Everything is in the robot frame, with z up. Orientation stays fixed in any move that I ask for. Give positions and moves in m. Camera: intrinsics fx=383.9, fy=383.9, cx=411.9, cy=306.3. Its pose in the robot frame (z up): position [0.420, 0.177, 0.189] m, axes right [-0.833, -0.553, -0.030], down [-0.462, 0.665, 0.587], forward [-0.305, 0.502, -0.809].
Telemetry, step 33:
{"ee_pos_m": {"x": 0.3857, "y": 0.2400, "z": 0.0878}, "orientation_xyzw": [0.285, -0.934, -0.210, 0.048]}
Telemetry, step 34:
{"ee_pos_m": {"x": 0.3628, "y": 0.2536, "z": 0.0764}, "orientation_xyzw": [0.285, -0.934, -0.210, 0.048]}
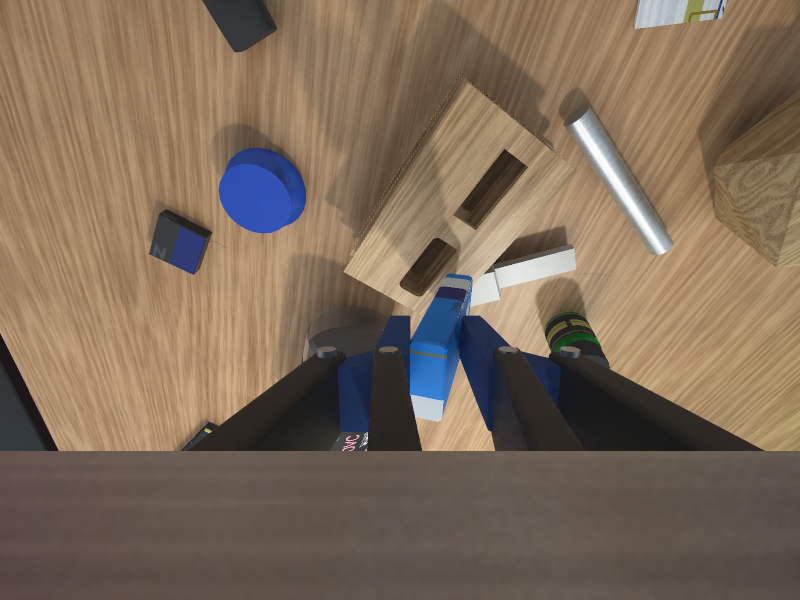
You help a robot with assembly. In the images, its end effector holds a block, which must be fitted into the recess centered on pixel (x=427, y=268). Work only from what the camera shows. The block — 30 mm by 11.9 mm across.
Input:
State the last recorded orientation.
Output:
[0.285, -0.934, -0.210, 0.048]

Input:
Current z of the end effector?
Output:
0.0764

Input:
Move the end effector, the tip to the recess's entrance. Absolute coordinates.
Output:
{"x": 0.3796, "y": 0.2526, "z": 0.0619}
